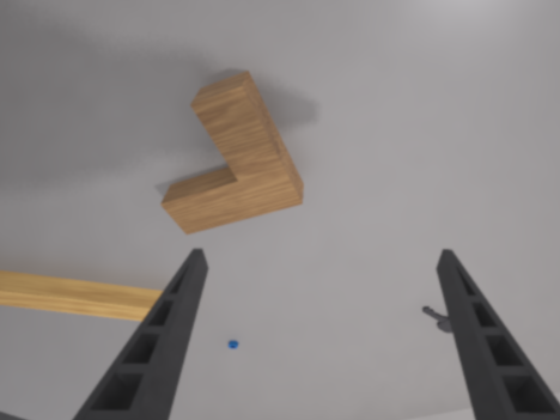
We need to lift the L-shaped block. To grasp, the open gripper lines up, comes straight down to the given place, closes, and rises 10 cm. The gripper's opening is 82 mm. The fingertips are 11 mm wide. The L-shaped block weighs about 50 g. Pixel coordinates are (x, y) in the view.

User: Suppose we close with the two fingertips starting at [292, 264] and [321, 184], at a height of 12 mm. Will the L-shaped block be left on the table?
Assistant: Yes.
